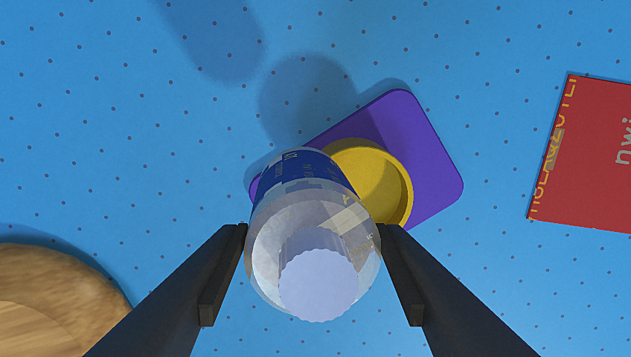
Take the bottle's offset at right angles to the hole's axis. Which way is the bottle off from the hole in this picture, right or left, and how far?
Left, 20.1 mm
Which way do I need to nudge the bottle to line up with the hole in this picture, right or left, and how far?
Right, 20.1 mm
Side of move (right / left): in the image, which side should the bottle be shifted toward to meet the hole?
Right
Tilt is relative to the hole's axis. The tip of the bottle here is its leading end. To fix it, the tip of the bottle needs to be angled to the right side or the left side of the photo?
It needs to be angled to the right side.
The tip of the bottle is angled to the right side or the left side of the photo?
It is angled to the left side.
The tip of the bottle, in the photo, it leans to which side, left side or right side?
left
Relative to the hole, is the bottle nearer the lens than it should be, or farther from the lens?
Nearer
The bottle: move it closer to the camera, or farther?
Farther
